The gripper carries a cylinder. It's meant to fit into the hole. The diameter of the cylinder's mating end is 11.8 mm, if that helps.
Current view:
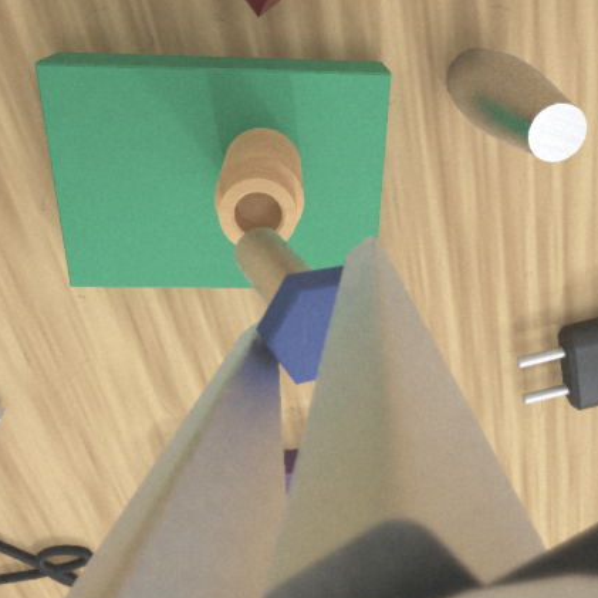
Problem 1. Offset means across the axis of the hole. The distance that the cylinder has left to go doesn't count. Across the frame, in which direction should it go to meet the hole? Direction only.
left
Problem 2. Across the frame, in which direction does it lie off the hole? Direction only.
right
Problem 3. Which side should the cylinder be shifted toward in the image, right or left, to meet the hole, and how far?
Left, 1.1 mm
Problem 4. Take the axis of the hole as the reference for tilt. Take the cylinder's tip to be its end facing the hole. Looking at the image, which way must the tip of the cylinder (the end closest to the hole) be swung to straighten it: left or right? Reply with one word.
right
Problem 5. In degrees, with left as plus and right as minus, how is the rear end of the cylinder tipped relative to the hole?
-21°
